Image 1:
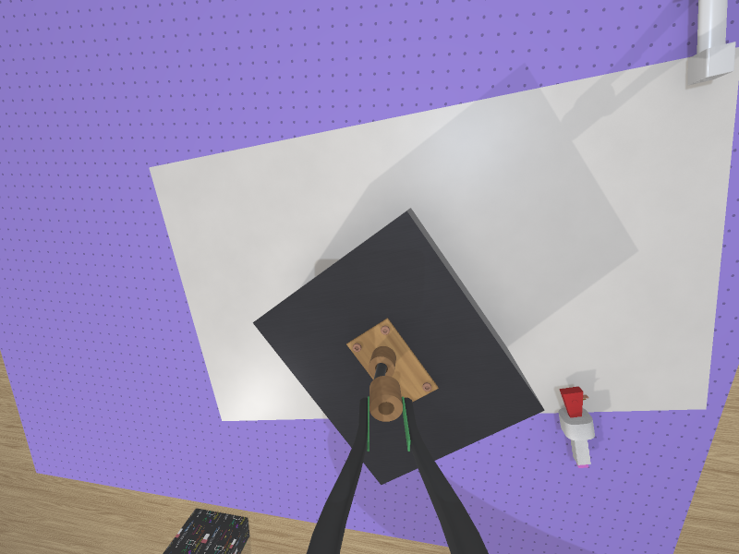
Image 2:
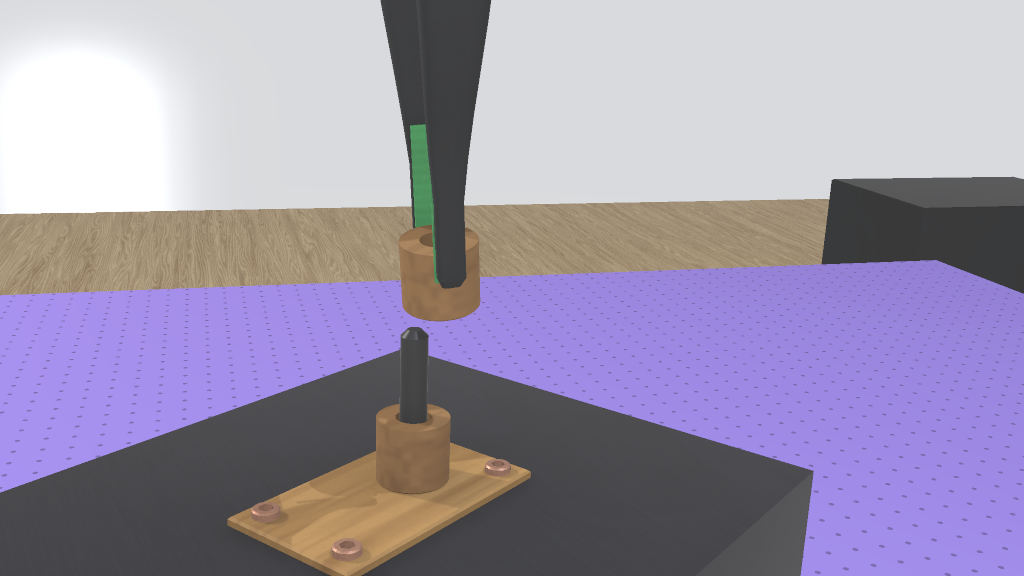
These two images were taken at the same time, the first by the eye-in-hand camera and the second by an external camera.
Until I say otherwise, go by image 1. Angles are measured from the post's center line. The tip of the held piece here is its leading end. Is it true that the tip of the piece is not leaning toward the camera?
No
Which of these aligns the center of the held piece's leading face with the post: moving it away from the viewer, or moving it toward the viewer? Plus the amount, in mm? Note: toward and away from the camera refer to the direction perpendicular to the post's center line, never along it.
away, 5.4 mm
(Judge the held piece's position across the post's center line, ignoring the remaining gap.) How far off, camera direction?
5.4 mm too close to the camera.
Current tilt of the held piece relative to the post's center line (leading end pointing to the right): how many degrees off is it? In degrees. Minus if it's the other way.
-10
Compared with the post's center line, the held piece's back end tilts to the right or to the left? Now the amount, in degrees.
right, 10°
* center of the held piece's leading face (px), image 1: (384, 388)
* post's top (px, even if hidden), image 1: (377, 387)
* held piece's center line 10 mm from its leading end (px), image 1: (385, 401)
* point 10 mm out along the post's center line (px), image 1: (374, 398)
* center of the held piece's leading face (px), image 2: (441, 303)
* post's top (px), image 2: (414, 329)
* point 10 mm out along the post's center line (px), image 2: (415, 284)
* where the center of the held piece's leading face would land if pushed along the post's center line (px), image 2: (440, 335)
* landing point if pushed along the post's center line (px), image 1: (386, 380)
